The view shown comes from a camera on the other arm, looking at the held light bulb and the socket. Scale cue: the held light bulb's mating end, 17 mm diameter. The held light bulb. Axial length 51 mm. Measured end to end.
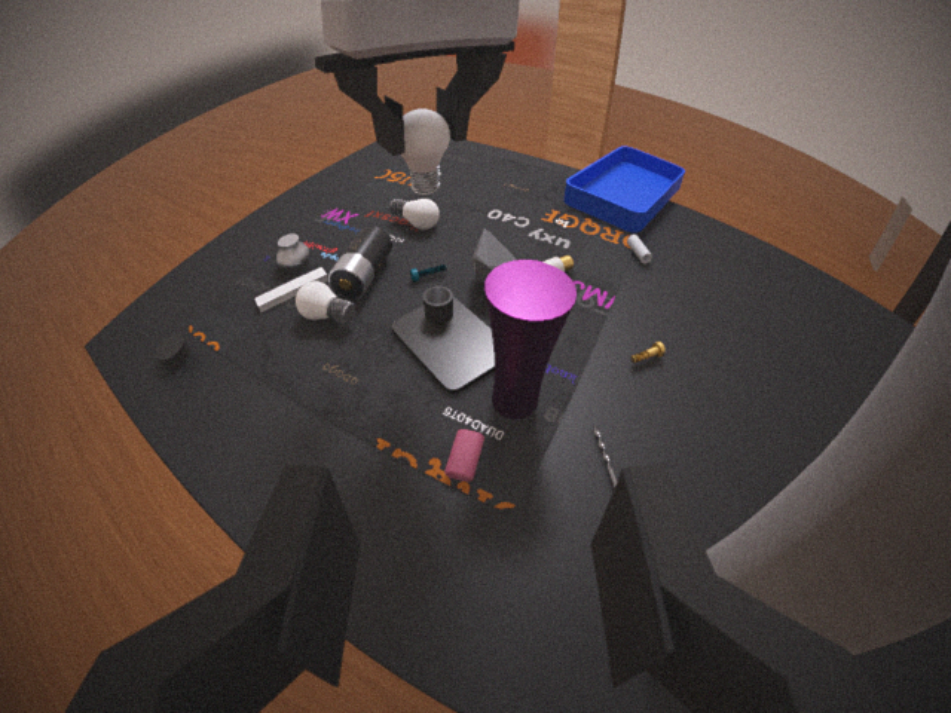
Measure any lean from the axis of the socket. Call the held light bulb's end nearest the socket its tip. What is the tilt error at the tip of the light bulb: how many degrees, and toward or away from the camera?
12° away from the camera
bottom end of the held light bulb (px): (425, 186)
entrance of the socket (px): (437, 295)
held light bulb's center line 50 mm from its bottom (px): (420, 114)
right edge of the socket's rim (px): (450, 294)
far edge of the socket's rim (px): (437, 287)
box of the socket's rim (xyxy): [425, 287, 450, 304]
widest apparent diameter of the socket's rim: 25 px
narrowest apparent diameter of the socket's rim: 16 px
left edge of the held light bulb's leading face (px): (412, 187)
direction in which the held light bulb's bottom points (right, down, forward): [-0.02, 0.48, 0.88]
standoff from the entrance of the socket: 89.0 mm
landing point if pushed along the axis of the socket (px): (433, 297)
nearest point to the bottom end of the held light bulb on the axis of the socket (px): (431, 185)
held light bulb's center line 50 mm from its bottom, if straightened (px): (421, 106)
